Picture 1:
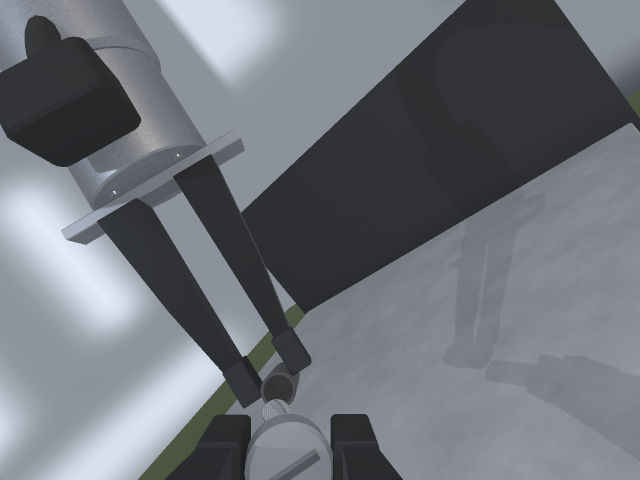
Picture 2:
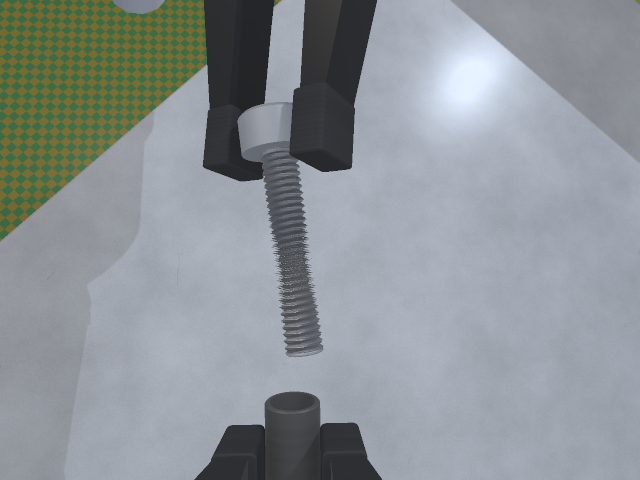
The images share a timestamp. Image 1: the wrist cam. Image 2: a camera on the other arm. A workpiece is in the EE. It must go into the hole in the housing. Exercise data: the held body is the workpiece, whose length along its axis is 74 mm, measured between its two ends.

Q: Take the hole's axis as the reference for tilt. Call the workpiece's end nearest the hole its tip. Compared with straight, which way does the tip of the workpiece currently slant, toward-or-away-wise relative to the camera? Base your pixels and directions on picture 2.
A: Toward the camera
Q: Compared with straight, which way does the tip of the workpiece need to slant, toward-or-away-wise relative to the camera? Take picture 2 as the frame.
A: Away from the camera
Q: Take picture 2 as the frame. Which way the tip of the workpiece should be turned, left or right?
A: It should be turned to the left.
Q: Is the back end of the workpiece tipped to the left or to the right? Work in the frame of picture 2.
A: left
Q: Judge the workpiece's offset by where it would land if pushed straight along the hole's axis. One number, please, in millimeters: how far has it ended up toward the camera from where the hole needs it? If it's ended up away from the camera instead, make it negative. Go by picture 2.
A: -6.3 mm
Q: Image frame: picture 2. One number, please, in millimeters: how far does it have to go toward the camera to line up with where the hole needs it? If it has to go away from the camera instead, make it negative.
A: +6.3 mm
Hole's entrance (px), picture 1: (278, 390)
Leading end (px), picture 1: (276, 413)
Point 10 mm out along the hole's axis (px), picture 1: (276, 394)
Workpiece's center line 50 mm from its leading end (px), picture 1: (284, 445)
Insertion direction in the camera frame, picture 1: [-0.01, 0.19, 0.98]
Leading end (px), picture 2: (304, 352)
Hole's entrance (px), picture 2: (292, 401)
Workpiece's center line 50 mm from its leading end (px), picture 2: (283, 190)
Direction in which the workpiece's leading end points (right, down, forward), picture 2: [0.13, 0.99, -0.05]
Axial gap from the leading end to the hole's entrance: 12.2 mm
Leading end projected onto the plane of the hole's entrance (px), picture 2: (305, 392)
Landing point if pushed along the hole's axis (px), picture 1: (278, 407)
